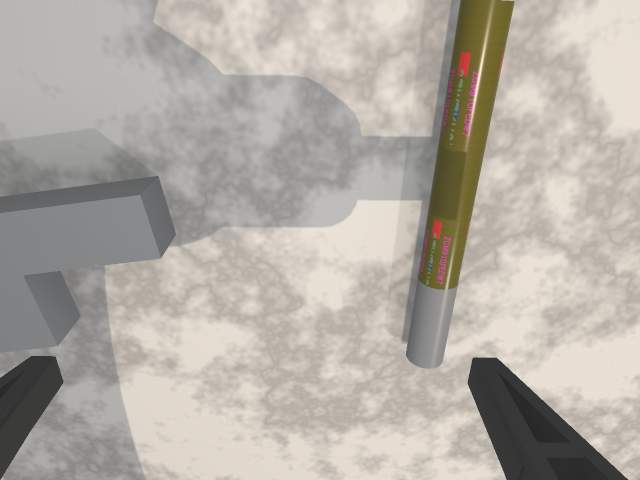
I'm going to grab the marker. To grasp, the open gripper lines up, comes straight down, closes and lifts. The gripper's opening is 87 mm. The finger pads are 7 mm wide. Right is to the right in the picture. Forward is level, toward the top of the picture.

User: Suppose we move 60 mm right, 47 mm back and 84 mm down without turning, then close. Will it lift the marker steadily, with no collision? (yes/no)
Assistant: yes

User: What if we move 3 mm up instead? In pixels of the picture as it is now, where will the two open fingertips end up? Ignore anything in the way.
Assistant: (53, 379) and (473, 380)
